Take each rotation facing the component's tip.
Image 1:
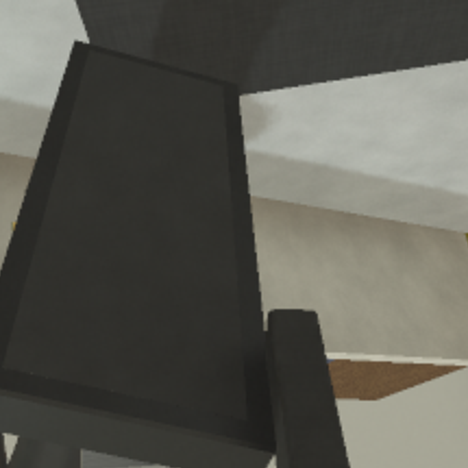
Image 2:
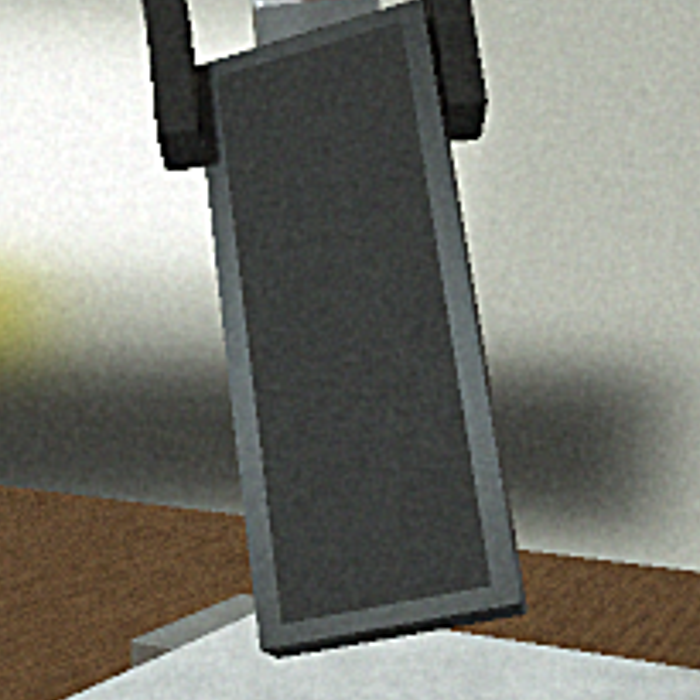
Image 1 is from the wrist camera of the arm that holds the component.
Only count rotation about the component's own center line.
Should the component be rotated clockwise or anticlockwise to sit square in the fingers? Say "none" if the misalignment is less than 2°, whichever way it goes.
clockwise
